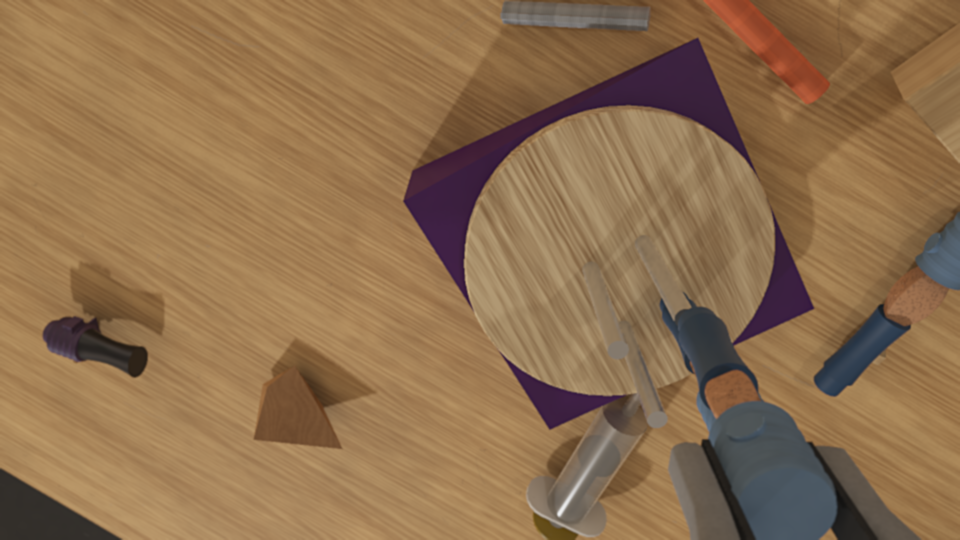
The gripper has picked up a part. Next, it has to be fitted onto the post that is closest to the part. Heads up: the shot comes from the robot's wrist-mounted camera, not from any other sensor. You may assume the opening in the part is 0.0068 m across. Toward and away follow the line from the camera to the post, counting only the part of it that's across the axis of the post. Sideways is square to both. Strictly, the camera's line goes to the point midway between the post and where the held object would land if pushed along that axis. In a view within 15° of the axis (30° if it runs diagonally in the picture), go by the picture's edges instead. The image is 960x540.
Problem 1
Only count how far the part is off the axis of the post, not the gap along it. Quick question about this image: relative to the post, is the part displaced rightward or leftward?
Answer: It's displaced rightward.

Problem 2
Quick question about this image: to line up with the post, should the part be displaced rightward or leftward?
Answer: It should be displaced leftward.

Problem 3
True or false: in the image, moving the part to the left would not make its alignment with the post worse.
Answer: True

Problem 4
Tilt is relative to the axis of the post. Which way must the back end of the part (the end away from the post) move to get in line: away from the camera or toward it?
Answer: Away from the camera

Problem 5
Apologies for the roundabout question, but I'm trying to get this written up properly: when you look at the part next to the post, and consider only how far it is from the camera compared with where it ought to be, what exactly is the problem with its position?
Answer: It's too far from the camera

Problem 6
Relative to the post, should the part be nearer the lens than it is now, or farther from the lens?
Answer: Nearer

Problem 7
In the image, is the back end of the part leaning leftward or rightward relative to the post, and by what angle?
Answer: Leftward, 1.9°

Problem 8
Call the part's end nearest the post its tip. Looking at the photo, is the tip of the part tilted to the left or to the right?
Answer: To the right.

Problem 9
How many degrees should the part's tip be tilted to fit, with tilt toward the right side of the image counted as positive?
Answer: -1.9°
